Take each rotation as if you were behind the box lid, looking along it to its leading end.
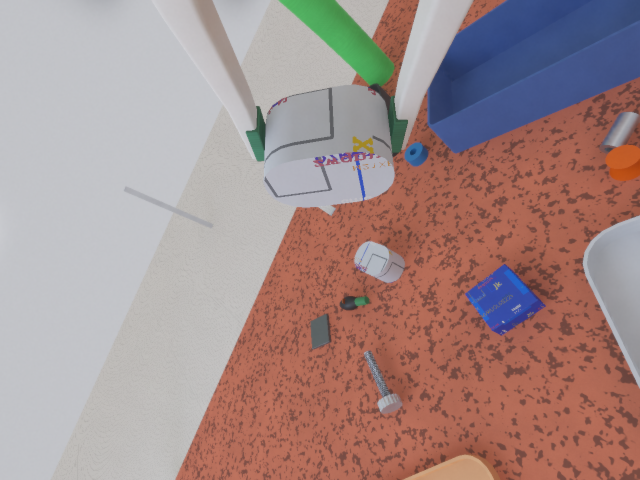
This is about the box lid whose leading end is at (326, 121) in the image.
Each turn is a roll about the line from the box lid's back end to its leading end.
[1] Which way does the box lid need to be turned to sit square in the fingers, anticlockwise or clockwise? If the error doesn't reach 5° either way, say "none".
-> clockwise
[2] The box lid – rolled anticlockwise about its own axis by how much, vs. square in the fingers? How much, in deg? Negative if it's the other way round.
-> +8
